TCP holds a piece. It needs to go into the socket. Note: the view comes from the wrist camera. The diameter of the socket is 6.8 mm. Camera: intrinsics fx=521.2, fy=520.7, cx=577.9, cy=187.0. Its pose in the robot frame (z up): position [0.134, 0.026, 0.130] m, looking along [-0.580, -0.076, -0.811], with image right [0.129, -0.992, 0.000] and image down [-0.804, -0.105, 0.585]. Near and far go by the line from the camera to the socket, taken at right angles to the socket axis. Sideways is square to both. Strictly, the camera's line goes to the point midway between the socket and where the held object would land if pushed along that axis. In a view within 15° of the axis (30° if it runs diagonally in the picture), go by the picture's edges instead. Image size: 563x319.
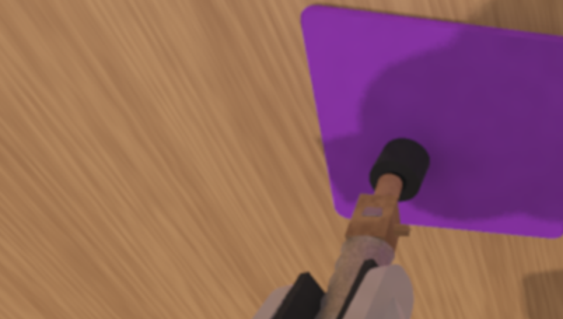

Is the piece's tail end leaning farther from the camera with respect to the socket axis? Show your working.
If it were straight, the piece would be seen about 40° from end-on
It's seen about 44° from end-on
Its tail end leans 44 - 40 = 4° farther from the camera, so its tip points closer to the camera
So: yes

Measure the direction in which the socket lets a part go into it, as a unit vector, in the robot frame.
[0.00, 0.00, -1.00]

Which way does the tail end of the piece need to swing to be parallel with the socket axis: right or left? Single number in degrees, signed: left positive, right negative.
6

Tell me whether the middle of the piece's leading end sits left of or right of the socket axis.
left

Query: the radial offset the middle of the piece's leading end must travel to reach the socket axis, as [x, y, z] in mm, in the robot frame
[-1.6, -0.1, 0.0]

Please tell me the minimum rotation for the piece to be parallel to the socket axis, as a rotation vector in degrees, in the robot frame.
[-4, 6, 0]

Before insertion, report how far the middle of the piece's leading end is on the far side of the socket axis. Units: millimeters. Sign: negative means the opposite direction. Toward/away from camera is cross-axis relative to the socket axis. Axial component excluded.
-1.4

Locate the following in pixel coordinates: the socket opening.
(394, 182)

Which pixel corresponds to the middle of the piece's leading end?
(390, 182)

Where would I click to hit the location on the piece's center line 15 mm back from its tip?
(377, 223)

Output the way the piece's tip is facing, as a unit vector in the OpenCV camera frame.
[-0.05, -0.67, 0.74]

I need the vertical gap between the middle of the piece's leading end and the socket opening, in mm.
2.4

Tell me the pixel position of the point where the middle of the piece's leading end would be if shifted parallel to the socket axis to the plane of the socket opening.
(393, 177)

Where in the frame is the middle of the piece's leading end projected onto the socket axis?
(391, 187)

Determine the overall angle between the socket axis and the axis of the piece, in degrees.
7
